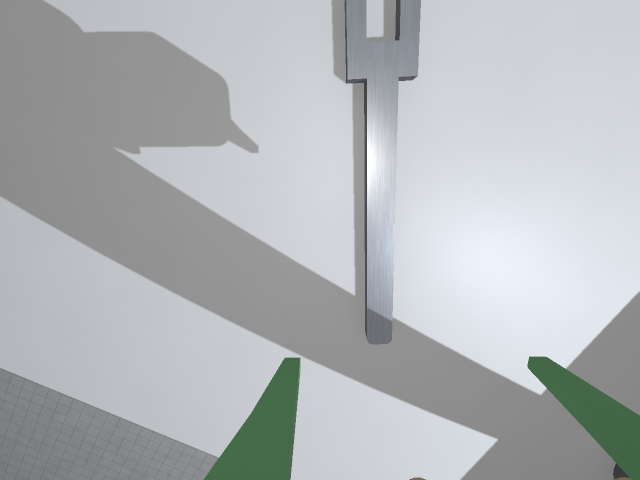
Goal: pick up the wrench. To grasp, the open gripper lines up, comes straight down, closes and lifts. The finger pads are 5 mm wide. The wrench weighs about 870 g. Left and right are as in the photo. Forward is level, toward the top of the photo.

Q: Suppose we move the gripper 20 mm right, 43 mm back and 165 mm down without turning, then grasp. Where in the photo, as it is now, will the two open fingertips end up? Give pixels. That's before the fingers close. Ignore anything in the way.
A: [334, 282] and [421, 281]

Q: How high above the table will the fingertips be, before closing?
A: 7 mm

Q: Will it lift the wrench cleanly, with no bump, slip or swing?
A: No.

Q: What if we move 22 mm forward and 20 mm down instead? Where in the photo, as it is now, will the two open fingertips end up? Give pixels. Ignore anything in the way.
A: [302, 281] and [505, 280]

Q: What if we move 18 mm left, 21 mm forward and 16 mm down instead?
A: [255, 290] and [465, 289]
